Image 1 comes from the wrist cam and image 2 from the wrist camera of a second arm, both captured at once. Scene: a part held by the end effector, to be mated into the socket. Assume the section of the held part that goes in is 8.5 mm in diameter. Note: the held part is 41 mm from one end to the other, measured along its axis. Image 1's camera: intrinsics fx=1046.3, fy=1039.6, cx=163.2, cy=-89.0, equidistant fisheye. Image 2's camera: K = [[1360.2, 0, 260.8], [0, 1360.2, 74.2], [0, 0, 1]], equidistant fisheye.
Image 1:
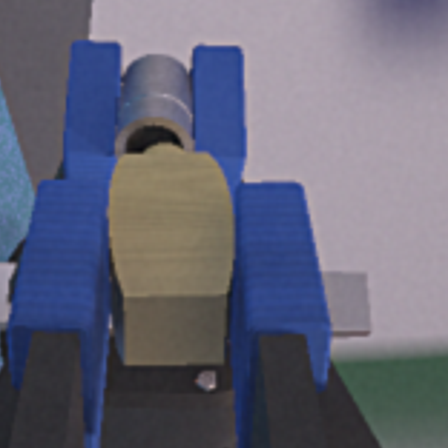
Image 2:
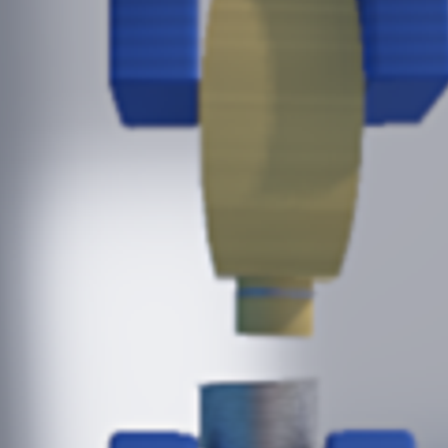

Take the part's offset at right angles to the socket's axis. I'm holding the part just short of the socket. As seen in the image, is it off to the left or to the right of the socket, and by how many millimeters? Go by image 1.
To the right, 1.7 mm
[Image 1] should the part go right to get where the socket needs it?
no
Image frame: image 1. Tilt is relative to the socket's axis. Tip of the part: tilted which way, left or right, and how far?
3° to the left
